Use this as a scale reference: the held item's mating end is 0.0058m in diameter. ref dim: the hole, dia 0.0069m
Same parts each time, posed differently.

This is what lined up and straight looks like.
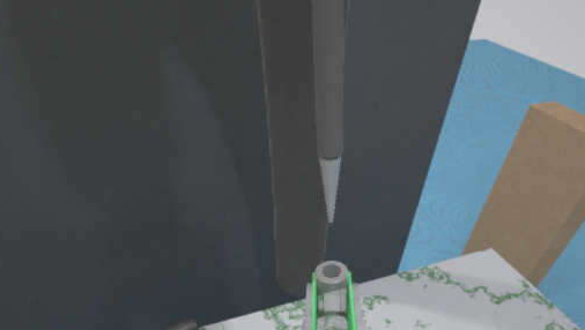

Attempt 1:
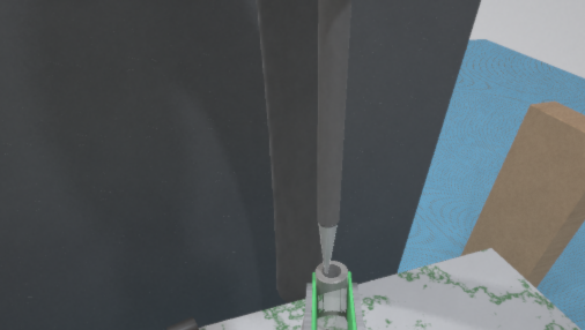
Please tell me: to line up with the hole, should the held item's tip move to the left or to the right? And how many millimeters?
right, 1.8 mm
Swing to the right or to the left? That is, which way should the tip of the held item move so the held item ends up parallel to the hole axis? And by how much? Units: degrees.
right, 2°
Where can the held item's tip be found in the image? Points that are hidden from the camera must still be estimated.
(326, 272)
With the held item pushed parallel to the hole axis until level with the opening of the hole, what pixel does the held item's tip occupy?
(326, 273)

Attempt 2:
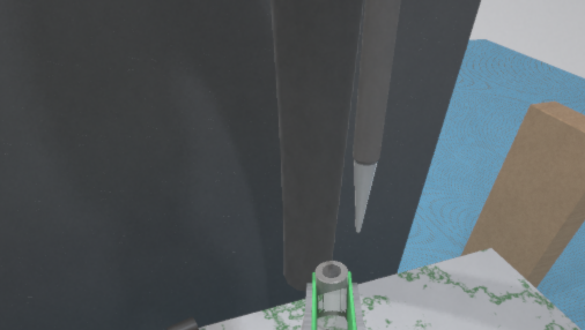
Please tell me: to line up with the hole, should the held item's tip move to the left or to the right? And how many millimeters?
left, 8.1 mm
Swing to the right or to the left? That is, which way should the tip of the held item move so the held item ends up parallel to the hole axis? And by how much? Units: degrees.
right, 3°
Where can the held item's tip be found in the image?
(357, 231)
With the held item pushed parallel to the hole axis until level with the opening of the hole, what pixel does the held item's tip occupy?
(355, 287)

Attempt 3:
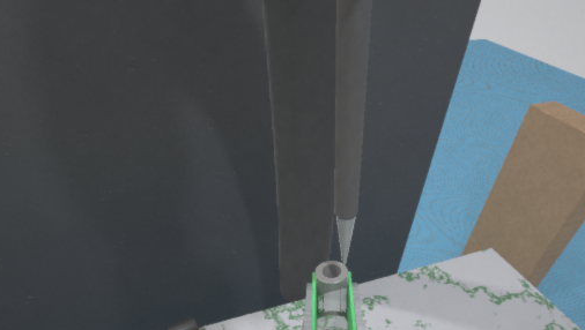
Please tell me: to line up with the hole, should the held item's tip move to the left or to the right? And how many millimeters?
left, 4.3 mm
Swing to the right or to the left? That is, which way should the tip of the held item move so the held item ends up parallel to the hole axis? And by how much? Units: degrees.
right, 1°
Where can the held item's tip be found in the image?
(344, 263)
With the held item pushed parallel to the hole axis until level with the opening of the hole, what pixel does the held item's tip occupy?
(343, 272)

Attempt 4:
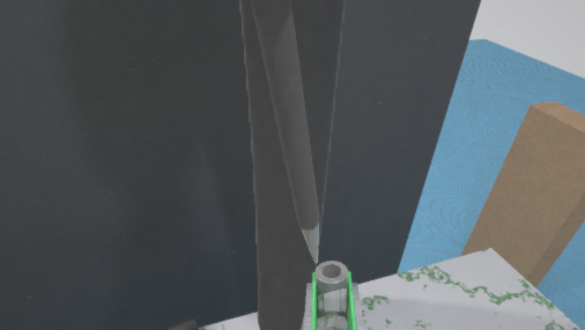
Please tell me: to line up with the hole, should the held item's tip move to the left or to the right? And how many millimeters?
right, 5.3 mm
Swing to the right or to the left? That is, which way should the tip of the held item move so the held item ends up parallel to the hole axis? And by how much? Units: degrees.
left, 3°
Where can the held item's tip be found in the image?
(316, 262)
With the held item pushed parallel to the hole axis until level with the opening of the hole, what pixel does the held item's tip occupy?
(316, 267)

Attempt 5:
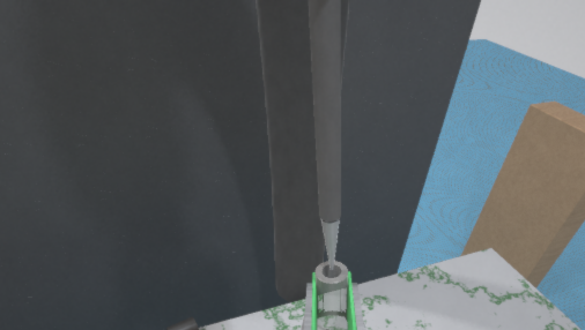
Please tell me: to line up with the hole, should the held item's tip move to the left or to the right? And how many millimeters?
left, 0.1 mm
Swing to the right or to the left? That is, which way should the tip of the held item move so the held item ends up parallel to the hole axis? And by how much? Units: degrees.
left, 1°
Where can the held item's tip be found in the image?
(331, 269)
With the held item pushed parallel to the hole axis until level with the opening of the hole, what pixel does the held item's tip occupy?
(331, 270)

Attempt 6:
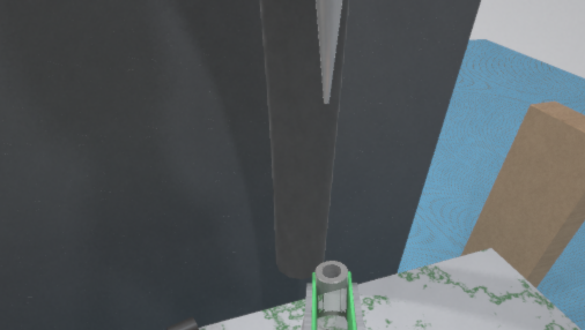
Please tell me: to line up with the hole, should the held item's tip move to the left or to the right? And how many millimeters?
right, 0.7 mm
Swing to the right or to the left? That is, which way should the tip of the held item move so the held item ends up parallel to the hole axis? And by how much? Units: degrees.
right, 3°
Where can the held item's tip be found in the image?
(326, 102)
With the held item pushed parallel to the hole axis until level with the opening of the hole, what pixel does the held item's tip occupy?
(329, 282)

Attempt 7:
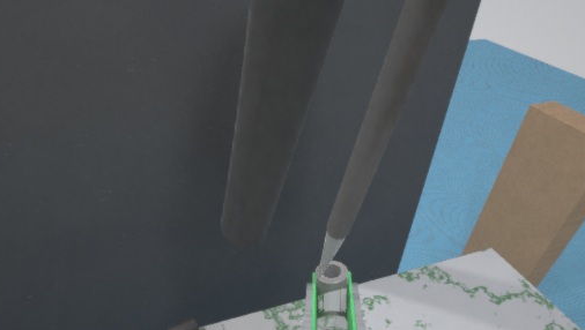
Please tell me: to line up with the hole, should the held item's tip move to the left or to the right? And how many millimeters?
right, 4.0 mm
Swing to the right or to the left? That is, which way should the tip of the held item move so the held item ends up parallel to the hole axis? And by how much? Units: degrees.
right, 15°
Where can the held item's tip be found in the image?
(319, 275)
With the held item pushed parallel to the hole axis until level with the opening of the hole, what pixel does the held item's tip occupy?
(320, 282)
